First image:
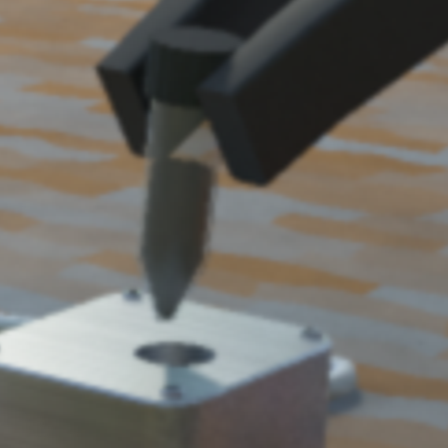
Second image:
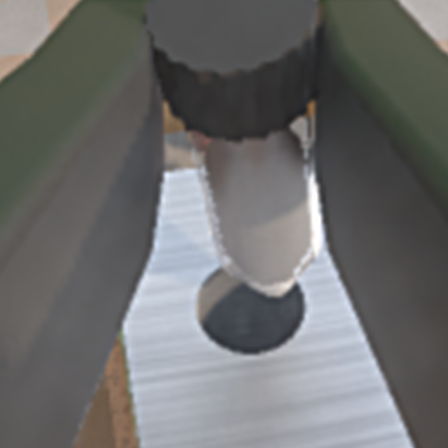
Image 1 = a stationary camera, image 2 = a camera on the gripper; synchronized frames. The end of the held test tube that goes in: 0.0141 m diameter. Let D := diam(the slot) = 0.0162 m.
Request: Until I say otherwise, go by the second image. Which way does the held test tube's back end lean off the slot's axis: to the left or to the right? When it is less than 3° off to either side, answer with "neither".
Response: left
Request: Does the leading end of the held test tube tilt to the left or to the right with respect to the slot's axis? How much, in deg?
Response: right, 6°
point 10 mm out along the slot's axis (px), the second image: (250, 271)
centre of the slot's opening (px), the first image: (174, 354)
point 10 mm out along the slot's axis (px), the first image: (176, 305)
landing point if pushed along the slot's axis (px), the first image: (163, 349)
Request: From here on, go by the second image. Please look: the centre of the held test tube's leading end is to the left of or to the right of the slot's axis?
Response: right
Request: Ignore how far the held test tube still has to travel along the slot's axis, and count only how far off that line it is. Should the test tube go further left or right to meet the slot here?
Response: left
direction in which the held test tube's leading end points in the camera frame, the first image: [-0.07, 0.90, 0.42]
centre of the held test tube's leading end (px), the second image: (274, 286)
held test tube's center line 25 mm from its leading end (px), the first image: (178, 199)
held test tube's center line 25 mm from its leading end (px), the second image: (258, 186)
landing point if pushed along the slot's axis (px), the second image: (273, 306)
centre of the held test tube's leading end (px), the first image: (164, 320)
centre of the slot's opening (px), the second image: (250, 305)
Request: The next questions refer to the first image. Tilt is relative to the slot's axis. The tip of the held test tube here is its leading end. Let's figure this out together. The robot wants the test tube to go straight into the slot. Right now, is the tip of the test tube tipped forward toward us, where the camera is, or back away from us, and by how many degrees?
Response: Back away from us, 4 degrees.
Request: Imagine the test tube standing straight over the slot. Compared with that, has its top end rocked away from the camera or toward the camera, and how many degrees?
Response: Toward the camera, 4 degrees.
